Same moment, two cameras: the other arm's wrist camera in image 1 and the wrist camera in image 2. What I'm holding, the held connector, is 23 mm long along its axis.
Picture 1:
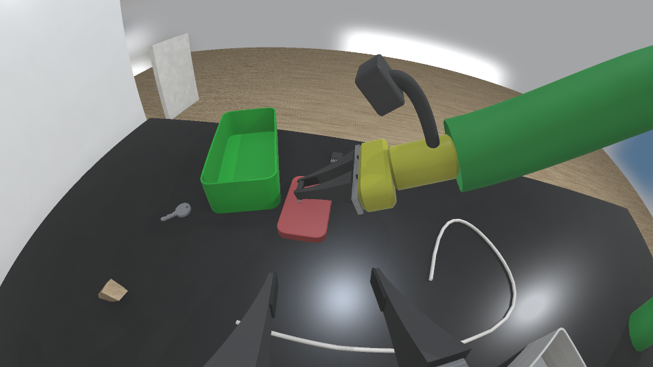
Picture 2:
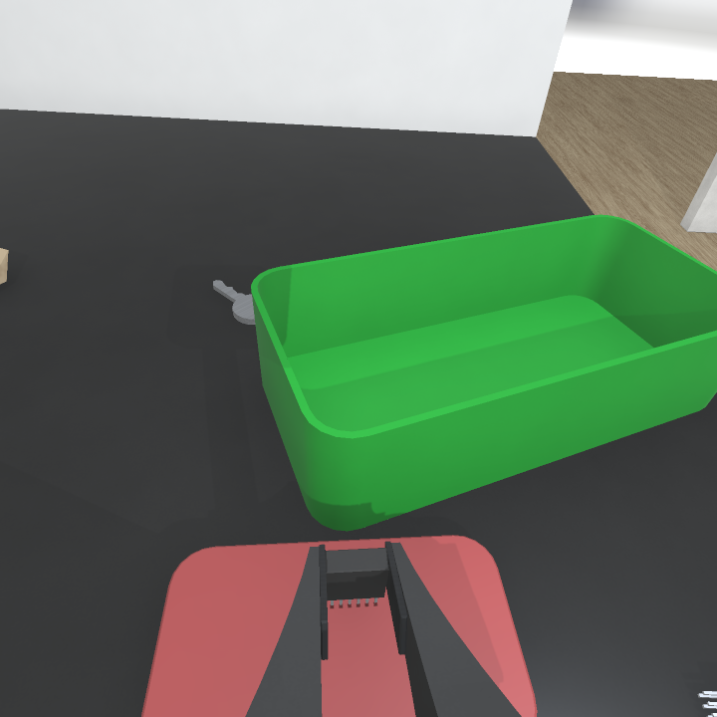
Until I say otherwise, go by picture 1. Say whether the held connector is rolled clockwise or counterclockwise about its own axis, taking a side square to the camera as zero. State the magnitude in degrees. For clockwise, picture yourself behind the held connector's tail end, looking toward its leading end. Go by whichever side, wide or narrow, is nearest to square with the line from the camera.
Hard to tell from this view: somewhere between 20 degrees clockwise and 11 degrees counterclockwise. A closer look or another angle would help.
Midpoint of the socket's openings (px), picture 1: (300, 199)
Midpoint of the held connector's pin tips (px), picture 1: (300, 198)
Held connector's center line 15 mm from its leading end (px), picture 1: (300, 190)
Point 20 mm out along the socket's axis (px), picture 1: (300, 187)
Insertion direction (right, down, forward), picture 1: [-0.04, 0.74, 0.67]
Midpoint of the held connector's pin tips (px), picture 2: (353, 598)
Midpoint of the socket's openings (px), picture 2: (353, 600)
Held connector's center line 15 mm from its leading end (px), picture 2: (355, 574)
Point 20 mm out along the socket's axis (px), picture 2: (356, 568)
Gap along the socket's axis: 1.5 mm
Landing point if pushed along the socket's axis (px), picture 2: (353, 600)
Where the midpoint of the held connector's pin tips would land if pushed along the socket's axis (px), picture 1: (300, 199)
